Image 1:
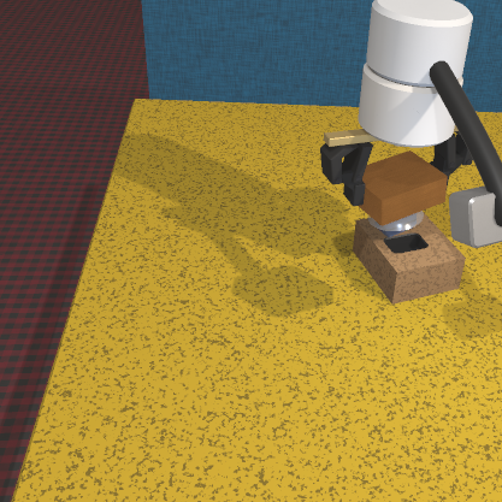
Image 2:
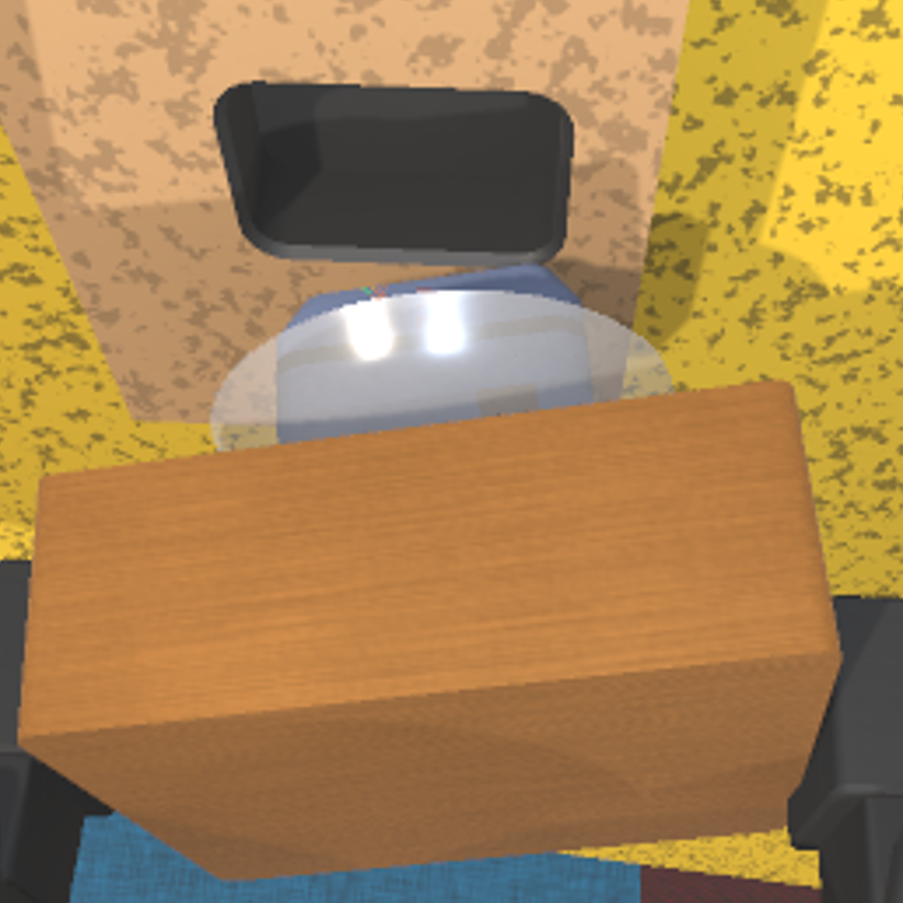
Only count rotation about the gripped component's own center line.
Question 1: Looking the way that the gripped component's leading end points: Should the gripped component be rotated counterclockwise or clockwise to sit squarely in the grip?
Clockwise

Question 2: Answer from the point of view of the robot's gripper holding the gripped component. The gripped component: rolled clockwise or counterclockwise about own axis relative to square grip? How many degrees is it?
Counterclockwise, 8°

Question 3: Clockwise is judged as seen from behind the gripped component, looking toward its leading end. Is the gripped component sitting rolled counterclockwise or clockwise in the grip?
Counterclockwise

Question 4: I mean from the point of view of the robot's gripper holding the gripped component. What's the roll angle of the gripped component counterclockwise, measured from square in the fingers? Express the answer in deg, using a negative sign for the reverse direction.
8

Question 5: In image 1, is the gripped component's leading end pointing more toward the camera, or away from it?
Away
